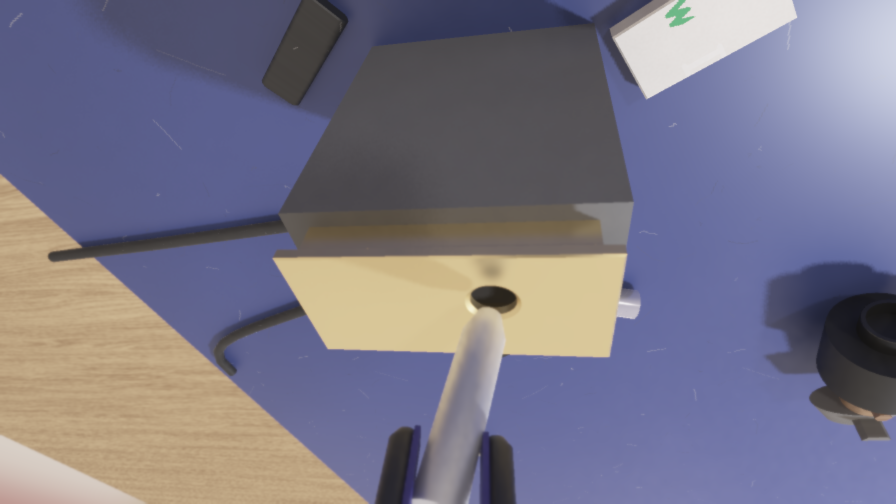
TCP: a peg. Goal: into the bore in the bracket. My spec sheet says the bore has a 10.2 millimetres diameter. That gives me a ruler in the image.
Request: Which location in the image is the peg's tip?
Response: (489, 315)

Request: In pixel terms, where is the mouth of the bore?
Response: (493, 303)

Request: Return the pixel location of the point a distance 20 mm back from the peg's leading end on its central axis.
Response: (464, 407)

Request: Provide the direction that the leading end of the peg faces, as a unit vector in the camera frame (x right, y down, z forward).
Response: [0.27, -0.69, 0.67]

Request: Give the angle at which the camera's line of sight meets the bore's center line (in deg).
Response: 52.7 degrees

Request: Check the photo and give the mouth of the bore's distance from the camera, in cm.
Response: 10.0 cm

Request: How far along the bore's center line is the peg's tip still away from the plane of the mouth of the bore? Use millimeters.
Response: 6 mm

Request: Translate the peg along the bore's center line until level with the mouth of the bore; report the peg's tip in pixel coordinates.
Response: (491, 293)

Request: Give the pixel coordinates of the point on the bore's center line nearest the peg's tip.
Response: (491, 325)

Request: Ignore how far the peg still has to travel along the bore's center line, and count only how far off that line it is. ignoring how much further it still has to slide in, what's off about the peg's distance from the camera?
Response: it's too close

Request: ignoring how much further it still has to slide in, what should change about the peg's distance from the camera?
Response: make it farther

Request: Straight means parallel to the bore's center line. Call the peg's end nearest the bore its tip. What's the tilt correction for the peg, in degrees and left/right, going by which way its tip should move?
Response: 8.4° left
